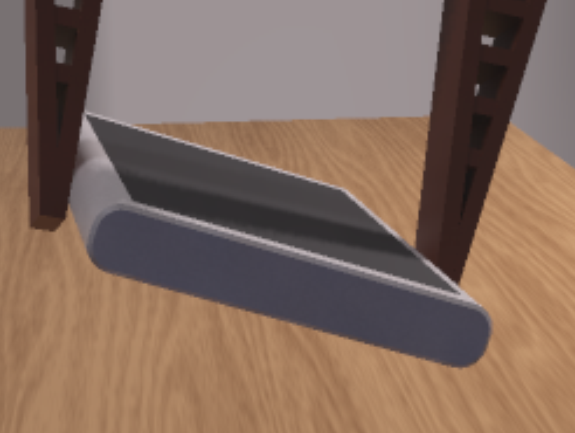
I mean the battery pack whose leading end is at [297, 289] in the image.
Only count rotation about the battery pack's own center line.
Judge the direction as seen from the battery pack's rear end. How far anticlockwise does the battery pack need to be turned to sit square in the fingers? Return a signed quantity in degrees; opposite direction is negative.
-5

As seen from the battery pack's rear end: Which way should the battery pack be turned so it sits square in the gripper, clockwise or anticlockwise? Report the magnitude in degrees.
clockwise, 5°

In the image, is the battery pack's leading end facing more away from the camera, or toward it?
toward

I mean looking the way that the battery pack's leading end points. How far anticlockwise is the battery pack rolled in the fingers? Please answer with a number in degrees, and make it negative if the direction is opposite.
5

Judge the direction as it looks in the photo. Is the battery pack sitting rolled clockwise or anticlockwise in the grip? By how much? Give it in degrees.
clockwise, 5°
